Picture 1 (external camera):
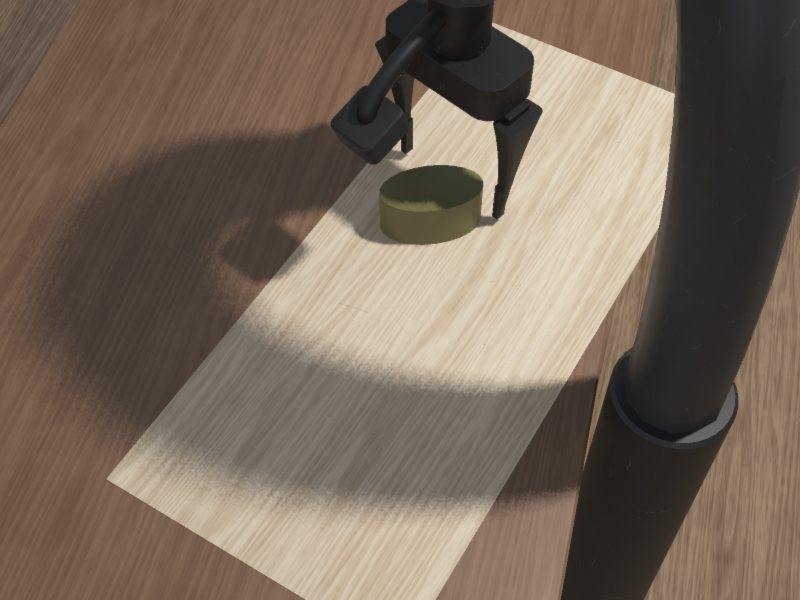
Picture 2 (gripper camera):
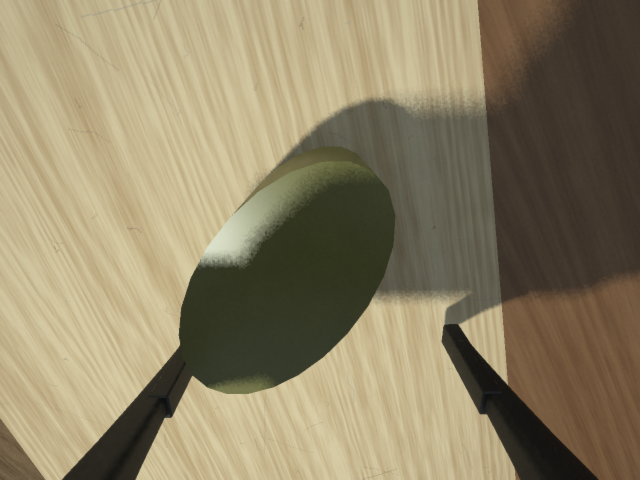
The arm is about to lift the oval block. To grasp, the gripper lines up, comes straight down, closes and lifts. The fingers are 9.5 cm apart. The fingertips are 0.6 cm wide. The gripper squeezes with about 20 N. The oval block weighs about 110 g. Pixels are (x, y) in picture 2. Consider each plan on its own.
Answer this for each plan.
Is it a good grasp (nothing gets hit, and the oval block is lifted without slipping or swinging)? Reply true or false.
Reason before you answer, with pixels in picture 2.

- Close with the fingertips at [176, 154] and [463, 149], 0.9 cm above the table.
Way in: clear.
The fingers overlap it by 3.2 cm from their tips.
They only catch its edge, so the first finger pushes it aside.
Answer: false

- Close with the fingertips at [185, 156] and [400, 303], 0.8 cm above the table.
Way in: clear.
The fingers overlap it by 3.3 cm from their tips.
Width at the pads: 4.5 cm
Once gripped, the pads press on it about 5° from head-on.
Weight: about 110 g
Center of mass: [287, 262], 0.6 cm horizontally from the middle of where it's gripped
The pads can hold that.
Answer: true

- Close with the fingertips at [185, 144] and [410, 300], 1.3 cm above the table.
Way in: clear.
The fingers overlap it by 2.9 cm from their tips.
Width at the pads: 4.4 cm
Once gripped, the pads press on it about 5° from head-on.
Weight: about 110 g
Center of mass: [287, 262], 1.1 cm horizontally from the middle of where it's gripped
The pads can hold that.
Answer: true
